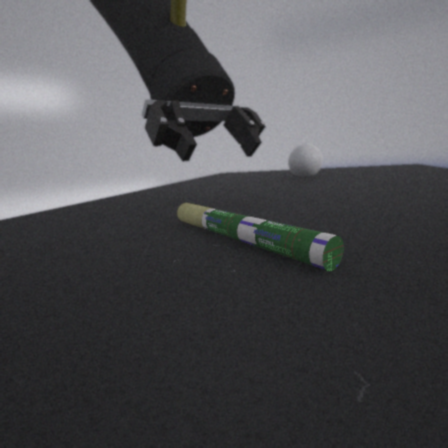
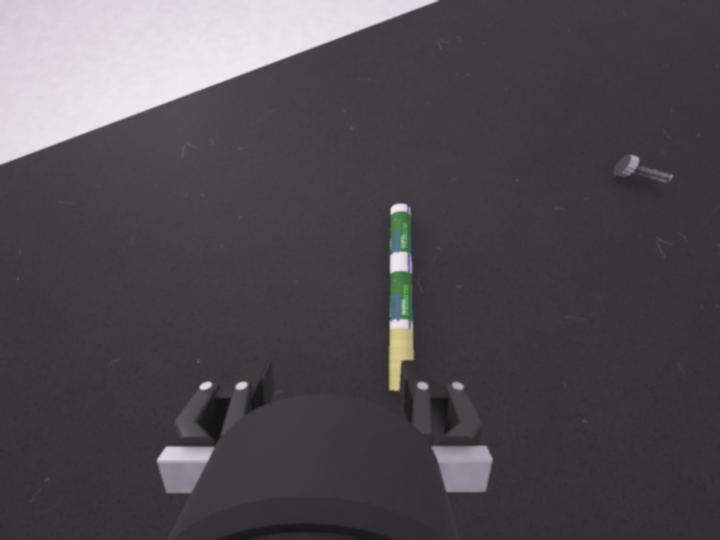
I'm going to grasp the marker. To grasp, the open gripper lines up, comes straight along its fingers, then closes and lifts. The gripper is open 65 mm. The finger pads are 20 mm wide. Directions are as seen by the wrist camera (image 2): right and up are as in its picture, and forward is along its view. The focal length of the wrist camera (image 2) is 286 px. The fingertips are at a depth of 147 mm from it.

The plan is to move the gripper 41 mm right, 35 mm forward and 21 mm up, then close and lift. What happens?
The fingers miss it, and close on air.

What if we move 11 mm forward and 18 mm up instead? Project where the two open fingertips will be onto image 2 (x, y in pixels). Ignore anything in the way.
(279, 335) and (397, 336)

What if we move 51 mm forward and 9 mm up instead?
(295, 335) and (389, 335)

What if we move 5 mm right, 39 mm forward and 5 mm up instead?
(298, 347) and (399, 347)

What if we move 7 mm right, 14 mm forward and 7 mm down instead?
(292, 380) and (408, 380)

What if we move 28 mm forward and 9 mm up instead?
(286, 343) and (393, 344)

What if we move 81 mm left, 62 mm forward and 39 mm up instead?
(188, 290) and (277, 290)

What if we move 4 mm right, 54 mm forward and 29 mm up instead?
(302, 305) and (395, 306)

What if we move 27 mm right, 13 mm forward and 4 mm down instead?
(328, 374) and (445, 375)
